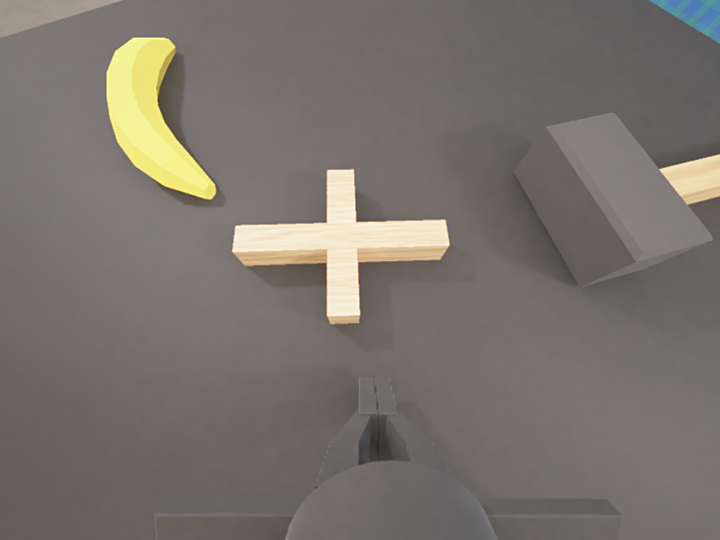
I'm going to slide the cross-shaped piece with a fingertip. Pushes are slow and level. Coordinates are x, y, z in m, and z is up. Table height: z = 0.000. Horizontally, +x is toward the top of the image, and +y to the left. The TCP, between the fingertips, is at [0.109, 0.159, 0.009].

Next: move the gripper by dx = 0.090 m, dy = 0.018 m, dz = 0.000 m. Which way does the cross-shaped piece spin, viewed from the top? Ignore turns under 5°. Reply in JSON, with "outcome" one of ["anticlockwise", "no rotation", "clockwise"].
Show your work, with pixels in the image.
The push goes from [373, 399] to [343, 245].
In the image, it goes mostly up.
The center of mass is at [342, 243].
The push's line passes through the center of mass.
Pushing up, through the center of mass, slides it with almost no turn.
Answer: {"outcome": "no rotation"}

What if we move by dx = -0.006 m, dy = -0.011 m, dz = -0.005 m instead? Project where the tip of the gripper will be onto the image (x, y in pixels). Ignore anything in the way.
[393, 410]
